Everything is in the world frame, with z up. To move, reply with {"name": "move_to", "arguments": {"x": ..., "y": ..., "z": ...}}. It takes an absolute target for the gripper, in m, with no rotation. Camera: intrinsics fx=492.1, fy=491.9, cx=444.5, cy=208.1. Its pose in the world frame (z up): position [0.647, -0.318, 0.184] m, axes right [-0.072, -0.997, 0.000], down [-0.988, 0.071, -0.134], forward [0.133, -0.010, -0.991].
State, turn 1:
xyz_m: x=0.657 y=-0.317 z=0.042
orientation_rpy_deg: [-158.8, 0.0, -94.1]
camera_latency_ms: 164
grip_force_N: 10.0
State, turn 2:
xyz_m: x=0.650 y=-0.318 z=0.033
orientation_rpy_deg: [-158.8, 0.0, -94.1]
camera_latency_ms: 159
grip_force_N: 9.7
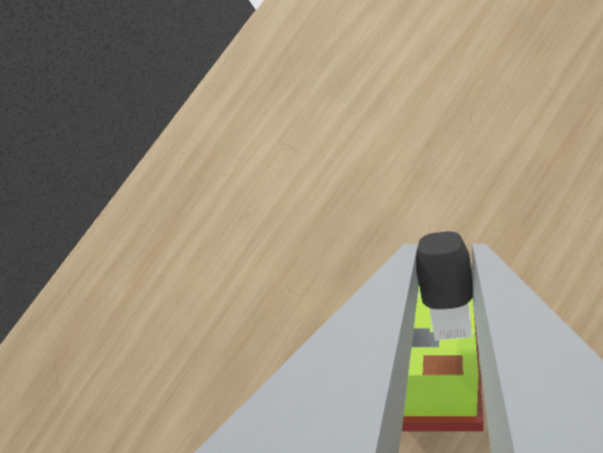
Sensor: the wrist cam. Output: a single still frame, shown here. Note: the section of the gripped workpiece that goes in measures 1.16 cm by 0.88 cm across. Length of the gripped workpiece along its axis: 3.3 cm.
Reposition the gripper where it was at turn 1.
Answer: {"name": "move_to", "arguments": {"x": 0.657, "y": -0.317, "z": 0.042}}
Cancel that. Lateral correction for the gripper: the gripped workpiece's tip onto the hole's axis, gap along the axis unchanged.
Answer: {"name": "move_to", "arguments": {"x": 0.656, "y": -0.308, "z": 0.026}}
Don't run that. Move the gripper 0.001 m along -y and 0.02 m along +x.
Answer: {"name": "move_to", "arguments": {"x": 0.670, "y": -0.319, "z": 0.033}}
